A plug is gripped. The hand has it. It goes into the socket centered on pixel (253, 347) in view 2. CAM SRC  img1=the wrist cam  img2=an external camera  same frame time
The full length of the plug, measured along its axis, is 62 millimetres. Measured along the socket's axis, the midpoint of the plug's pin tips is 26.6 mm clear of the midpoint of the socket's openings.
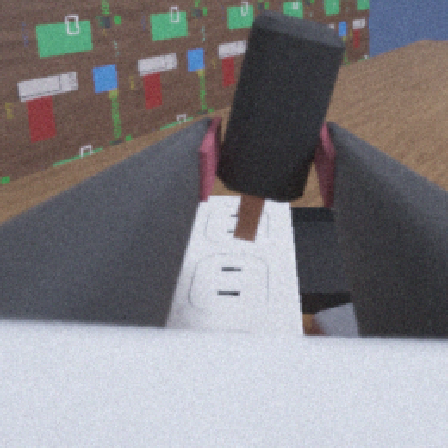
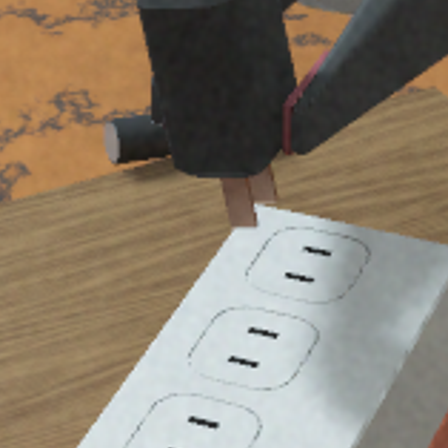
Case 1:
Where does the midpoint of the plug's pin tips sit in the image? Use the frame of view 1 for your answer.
(244, 227)

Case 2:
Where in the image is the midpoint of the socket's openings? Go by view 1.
(230, 280)

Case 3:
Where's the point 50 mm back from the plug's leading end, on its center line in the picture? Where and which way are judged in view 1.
(288, 63)

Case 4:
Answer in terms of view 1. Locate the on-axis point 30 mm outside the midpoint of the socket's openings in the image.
(231, 195)

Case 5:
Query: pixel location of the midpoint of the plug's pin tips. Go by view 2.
(255, 214)

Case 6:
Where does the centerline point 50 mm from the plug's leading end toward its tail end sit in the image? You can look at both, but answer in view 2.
(212, 16)

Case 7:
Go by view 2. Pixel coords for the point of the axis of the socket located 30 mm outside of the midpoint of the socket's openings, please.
(254, 235)

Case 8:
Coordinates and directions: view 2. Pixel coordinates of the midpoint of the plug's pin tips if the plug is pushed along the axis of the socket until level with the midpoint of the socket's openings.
(254, 311)

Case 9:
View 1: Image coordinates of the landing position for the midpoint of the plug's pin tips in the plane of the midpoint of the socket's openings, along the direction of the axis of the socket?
(242, 310)

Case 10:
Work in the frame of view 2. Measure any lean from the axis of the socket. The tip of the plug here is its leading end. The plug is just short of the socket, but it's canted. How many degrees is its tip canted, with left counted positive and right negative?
-11°

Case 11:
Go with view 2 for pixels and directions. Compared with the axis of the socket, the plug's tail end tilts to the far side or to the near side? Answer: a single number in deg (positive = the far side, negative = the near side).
+5

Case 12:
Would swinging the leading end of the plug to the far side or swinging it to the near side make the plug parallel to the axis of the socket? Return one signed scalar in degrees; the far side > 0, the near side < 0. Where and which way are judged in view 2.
+5

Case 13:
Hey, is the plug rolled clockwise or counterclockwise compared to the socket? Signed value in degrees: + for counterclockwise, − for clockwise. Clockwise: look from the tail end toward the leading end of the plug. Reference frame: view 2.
-1

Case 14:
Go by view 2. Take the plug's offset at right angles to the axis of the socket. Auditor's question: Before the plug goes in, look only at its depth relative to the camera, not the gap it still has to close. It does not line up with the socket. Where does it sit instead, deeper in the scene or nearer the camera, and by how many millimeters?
Deeper in the scene, 14.6 mm

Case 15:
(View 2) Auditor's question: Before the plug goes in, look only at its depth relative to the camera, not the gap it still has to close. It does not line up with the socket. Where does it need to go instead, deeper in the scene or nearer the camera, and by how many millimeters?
Nearer the camera, 14.6 mm

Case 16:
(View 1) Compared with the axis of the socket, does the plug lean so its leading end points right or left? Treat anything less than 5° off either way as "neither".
Left

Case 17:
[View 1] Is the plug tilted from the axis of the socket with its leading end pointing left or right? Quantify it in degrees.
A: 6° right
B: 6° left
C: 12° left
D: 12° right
C

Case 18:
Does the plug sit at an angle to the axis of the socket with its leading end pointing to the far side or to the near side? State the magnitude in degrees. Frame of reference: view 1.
Far side, 2°

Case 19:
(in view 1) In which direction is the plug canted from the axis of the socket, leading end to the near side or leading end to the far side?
Far side
